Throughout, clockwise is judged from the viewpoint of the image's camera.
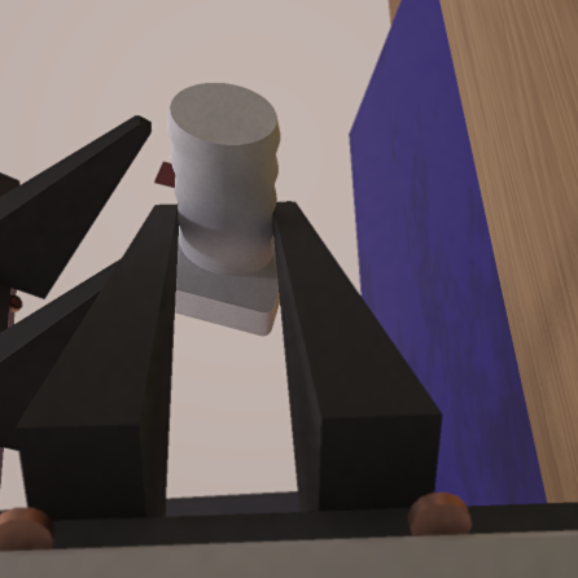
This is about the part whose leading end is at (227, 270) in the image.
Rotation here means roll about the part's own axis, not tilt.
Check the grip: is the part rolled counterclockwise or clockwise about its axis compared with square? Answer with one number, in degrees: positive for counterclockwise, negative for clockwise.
-18.1

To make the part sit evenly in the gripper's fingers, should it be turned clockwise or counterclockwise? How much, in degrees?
counterclockwise, 18.1°
